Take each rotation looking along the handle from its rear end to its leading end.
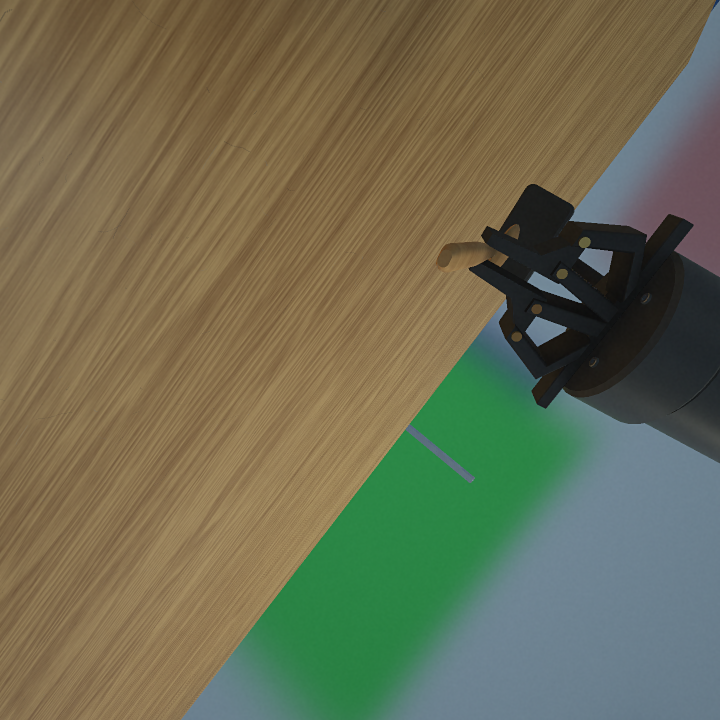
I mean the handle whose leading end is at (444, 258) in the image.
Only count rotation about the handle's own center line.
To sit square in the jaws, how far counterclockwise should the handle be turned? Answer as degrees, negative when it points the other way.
4
